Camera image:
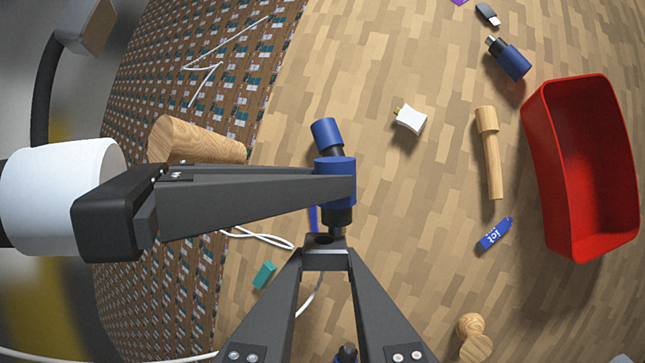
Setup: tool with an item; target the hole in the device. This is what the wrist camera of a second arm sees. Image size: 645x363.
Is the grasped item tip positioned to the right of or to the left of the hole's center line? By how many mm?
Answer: right, 10.3 mm

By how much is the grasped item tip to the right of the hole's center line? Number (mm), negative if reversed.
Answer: 10.3

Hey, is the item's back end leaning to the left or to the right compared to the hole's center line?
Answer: left

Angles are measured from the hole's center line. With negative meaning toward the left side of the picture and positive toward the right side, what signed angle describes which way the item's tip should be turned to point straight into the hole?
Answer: -2°
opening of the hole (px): (323, 239)
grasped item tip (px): (337, 232)
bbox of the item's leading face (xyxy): [328, 229, 345, 236]
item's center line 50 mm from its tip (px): (335, 170)
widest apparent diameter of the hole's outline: 20 px
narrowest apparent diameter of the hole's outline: 8 px
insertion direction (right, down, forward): [0.00, 0.98, 0.21]
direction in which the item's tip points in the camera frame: [0.04, 0.97, 0.23]
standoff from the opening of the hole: 4.0 mm
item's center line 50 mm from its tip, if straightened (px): (338, 169)
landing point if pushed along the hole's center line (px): (337, 237)
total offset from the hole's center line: 11.4 mm
